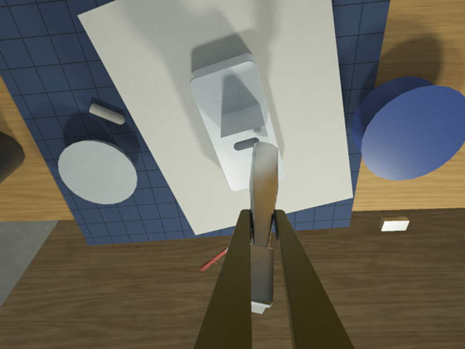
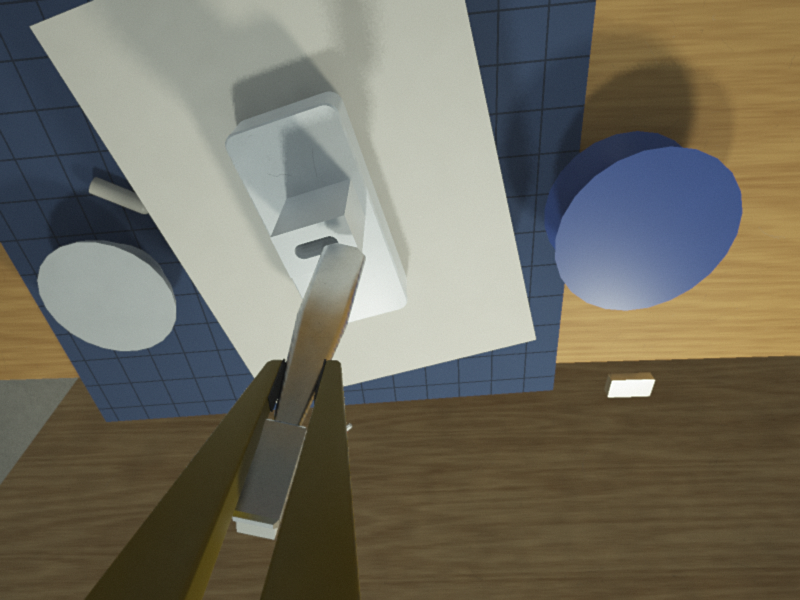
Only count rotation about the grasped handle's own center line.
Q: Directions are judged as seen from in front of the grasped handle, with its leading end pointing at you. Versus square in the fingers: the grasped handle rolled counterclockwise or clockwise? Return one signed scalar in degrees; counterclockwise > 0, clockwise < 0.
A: 12.5
